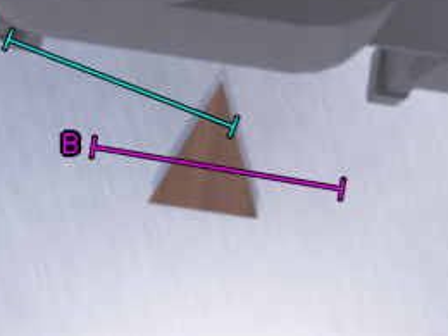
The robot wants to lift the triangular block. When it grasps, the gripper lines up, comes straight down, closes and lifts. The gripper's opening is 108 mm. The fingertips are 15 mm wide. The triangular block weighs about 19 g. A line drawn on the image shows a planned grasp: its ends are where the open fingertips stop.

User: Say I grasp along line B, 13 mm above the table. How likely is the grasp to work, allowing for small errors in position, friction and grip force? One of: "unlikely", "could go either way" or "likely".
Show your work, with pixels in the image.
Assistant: Open fingertips: (93, 147) and (341, 189)
Way in: clear.
The fingers overlap it by 11 mm from their tips.
Width at the pads: 36 mm
Once gripped, the pads press on it about 25° from head-on.
Weight: about 19 g
Center of mass: (210, 167), 0 mm horizontally from the middle of where it's gripped
The pads can hold that.
Answer: likely
